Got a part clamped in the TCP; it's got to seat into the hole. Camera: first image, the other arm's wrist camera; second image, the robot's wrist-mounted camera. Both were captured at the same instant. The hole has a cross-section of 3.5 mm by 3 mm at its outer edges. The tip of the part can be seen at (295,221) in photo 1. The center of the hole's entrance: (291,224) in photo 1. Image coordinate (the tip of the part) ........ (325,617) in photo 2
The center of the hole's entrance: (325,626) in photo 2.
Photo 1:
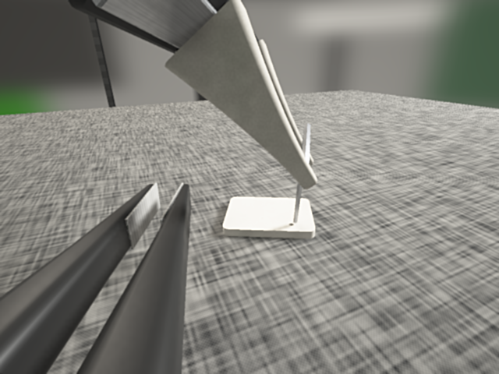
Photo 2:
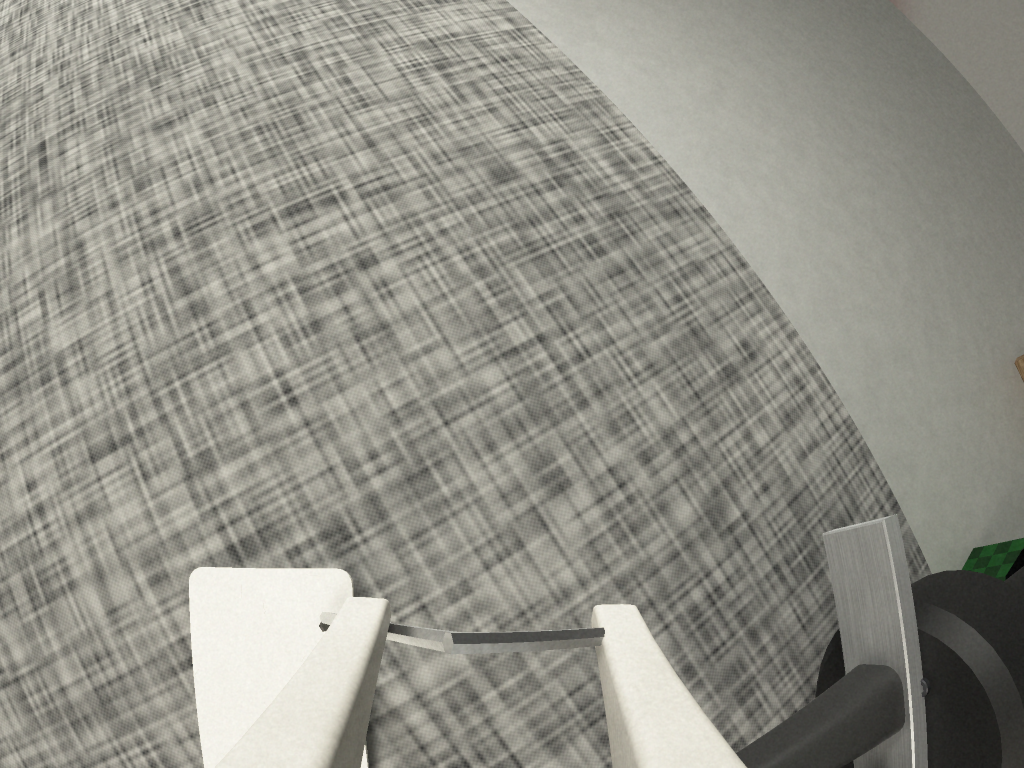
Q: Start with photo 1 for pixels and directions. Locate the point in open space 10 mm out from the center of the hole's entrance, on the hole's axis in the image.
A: (292,210)
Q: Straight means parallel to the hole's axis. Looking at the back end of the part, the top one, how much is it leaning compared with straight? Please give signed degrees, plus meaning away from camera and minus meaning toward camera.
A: -21.0°
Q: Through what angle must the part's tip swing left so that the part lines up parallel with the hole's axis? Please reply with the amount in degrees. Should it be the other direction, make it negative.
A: -2.0
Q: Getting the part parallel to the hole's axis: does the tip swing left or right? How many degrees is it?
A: 2.0 degrees right
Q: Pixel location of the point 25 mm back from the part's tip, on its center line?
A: (298,193)
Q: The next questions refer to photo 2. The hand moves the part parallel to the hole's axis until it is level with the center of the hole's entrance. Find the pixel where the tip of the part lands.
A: (326,616)
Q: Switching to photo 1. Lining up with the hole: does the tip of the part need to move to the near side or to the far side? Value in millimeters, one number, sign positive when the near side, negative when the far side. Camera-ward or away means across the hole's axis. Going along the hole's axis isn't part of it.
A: 0
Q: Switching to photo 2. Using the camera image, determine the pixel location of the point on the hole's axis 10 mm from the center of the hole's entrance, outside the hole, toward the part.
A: (320,629)
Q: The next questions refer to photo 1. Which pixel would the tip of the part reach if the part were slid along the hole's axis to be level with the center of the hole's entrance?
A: (295,224)
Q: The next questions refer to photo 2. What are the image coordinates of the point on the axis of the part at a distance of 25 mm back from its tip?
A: (357,624)
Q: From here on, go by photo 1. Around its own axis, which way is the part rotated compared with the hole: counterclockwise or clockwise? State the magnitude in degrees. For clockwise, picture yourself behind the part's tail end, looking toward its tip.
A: 6.1 degrees clockwise
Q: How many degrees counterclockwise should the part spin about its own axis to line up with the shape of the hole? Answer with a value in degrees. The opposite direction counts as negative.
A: 6.1
